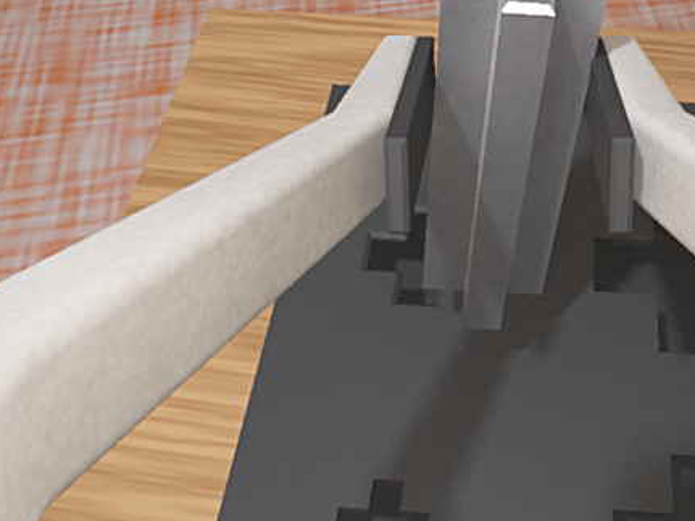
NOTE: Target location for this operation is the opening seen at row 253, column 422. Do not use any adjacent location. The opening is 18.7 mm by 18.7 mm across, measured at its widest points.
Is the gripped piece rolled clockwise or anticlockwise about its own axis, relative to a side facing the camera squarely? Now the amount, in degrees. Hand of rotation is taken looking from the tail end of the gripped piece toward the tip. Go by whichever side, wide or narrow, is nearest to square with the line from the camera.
6 degrees anticlockwise
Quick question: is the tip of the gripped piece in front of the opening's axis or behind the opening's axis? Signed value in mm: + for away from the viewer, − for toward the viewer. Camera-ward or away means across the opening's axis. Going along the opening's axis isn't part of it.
-16.2
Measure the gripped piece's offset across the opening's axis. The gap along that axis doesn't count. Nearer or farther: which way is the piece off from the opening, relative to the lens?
Nearer
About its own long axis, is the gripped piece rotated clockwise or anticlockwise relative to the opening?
Anticlockwise
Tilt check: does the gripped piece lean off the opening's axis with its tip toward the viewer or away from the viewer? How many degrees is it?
1 degree away
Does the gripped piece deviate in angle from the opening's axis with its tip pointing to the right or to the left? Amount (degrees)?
5 degrees left
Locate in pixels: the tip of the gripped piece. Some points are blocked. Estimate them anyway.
(482, 278)
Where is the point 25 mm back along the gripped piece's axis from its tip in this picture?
(496, 175)
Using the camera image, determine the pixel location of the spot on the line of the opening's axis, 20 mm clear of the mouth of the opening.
(415, 181)
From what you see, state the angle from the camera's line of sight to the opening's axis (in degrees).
34
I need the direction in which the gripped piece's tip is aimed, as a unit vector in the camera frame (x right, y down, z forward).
[-0.10, 0.70, 0.71]
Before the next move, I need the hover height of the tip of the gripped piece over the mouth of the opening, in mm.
16.1
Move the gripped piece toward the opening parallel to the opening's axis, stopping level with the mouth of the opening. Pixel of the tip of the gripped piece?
(483, 333)
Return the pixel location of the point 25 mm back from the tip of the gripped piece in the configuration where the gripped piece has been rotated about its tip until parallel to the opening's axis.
(479, 173)
